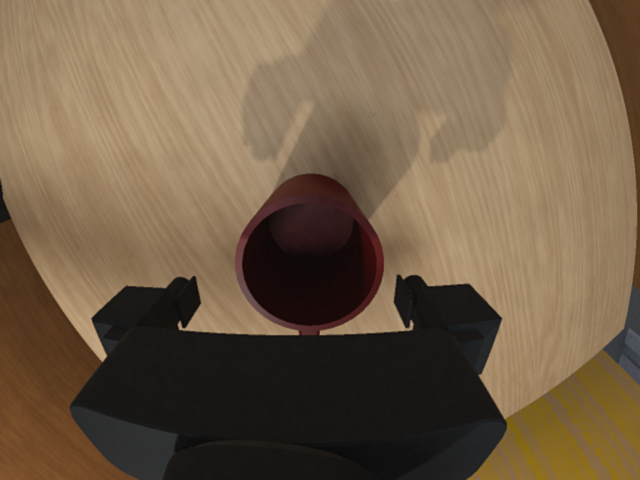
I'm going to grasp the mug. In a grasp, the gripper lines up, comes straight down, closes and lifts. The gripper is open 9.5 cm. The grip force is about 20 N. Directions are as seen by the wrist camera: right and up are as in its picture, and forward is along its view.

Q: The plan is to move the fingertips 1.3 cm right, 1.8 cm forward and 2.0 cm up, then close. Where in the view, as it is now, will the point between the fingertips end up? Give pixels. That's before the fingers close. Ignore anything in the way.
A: [321, 247]

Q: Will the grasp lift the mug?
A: Yes
